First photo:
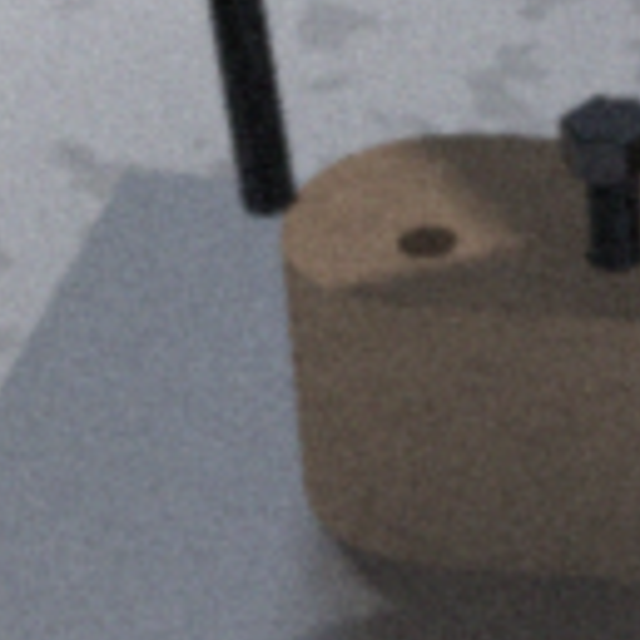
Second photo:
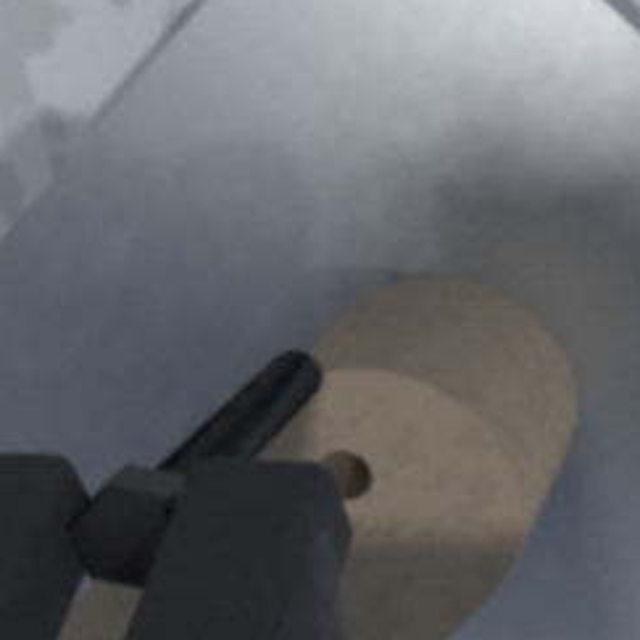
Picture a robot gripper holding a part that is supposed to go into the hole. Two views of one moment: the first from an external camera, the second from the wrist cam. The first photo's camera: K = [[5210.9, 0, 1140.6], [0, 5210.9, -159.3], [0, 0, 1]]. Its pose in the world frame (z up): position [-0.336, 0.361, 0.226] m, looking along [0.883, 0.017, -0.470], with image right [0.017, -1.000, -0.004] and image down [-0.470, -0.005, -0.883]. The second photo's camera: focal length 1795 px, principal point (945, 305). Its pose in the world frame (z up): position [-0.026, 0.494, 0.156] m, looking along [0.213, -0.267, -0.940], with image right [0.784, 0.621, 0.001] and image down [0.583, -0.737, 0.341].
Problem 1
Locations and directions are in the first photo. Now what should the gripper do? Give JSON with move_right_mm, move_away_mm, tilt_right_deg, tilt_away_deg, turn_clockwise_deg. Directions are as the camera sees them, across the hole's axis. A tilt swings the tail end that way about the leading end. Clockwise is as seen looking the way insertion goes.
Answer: {"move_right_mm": 10.5, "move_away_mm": 5.1, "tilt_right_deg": 3, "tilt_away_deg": 1, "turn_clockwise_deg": 0}
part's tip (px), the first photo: (270, 204)
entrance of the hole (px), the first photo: (427, 242)
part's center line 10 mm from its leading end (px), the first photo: (249, 80)
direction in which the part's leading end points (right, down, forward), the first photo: [0.06, 0.87, 0.49]
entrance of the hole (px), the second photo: (344, 475)
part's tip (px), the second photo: (297, 374)
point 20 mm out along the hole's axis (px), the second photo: (252, 601)
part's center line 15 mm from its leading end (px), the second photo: (221, 448)
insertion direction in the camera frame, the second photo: [0.00, -0.34, 0.94]
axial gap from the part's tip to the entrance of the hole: 7.5 mm
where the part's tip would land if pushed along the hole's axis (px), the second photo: (330, 336)
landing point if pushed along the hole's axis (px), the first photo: (279, 296)
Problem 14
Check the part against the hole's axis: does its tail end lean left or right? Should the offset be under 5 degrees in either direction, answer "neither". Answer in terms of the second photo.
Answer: neither
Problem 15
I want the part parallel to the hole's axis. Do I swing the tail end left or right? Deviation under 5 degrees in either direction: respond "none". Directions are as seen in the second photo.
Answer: none
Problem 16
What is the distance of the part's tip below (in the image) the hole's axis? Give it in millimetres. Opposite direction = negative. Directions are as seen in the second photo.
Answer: -11.7
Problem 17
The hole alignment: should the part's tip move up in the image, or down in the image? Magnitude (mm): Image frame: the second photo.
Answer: down, 11.7 mm
